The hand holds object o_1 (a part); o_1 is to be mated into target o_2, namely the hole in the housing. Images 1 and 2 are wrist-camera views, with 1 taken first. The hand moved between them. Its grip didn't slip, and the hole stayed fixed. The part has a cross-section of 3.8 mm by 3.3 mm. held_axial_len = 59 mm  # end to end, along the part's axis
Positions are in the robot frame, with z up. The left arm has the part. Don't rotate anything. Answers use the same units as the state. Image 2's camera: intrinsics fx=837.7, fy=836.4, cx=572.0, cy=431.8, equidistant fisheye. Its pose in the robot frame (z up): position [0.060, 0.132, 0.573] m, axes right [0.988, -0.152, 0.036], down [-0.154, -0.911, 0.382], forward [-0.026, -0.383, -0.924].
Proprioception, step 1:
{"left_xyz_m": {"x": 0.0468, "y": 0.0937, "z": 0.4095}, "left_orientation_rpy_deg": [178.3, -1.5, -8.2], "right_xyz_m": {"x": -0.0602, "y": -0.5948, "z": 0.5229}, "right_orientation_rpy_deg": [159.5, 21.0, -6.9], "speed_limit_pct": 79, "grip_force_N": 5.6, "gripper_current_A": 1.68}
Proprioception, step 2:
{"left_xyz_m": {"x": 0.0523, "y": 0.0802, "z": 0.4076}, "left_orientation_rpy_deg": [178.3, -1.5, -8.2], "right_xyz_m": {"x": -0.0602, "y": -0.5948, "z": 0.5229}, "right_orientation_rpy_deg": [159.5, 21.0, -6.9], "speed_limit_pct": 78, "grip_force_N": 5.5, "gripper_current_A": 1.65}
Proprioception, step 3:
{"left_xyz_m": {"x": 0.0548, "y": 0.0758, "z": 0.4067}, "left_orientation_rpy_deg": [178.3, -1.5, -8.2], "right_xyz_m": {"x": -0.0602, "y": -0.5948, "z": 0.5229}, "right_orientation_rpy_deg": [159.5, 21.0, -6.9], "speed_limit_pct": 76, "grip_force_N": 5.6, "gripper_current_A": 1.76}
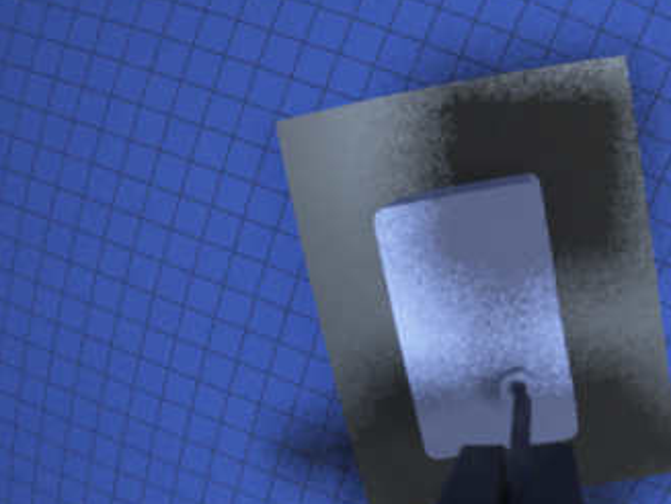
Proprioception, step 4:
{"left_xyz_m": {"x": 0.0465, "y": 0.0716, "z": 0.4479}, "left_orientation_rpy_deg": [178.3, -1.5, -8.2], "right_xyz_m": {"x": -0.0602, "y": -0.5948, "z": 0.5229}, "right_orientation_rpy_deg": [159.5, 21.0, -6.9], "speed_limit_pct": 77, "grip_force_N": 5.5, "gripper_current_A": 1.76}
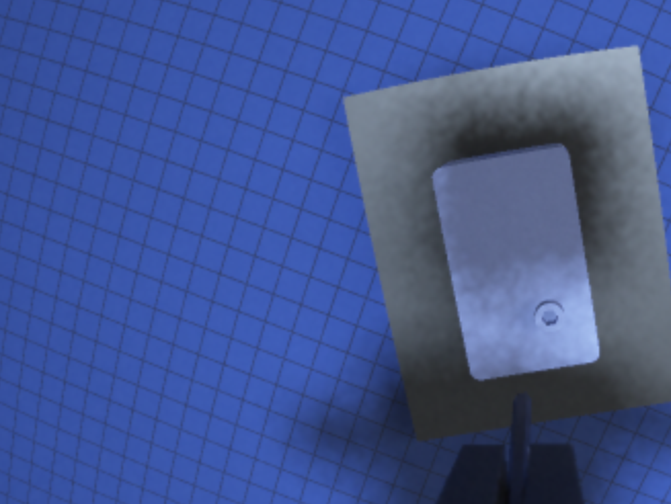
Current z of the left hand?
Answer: 0.4479 m

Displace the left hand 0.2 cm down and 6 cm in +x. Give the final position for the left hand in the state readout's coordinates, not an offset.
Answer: {"x": 0.1065, "y": 0.0716, "z": 0.4459}
